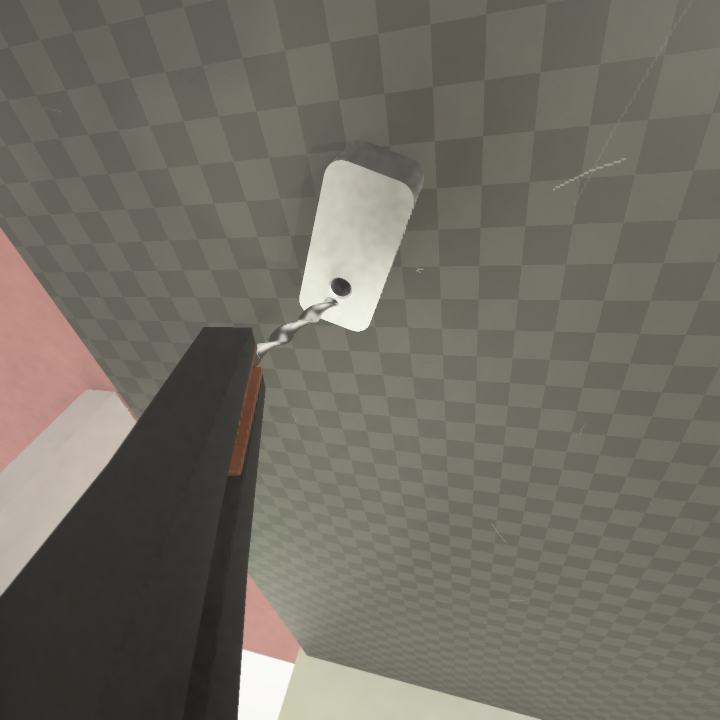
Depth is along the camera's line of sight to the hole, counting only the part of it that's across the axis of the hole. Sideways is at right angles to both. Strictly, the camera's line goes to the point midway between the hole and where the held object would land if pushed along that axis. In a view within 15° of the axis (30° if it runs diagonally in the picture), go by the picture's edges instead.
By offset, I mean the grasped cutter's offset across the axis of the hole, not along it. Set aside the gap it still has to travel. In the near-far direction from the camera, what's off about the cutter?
It's too far from the camera.
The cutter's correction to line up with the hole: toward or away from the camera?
Toward
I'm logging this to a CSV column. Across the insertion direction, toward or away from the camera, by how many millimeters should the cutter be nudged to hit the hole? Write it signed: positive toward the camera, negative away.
3.6
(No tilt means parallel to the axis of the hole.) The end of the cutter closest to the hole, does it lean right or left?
It leans right.
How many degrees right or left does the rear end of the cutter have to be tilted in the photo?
18° right.
